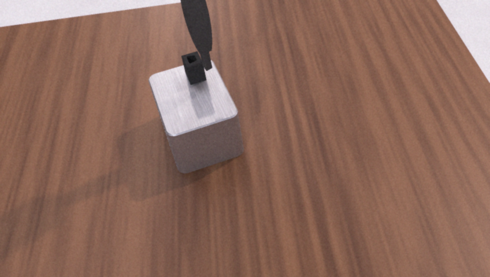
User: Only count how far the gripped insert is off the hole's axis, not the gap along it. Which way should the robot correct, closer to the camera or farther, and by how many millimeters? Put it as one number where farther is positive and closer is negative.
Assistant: +8.0 mm
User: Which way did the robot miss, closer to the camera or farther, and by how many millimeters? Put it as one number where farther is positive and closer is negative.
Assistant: -8.0 mm
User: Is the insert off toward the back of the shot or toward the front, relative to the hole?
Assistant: Toward the front
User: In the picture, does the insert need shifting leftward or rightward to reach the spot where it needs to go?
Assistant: It needs shifting leftward.
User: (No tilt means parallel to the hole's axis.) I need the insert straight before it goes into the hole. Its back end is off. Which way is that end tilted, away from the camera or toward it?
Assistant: Away from the camera.
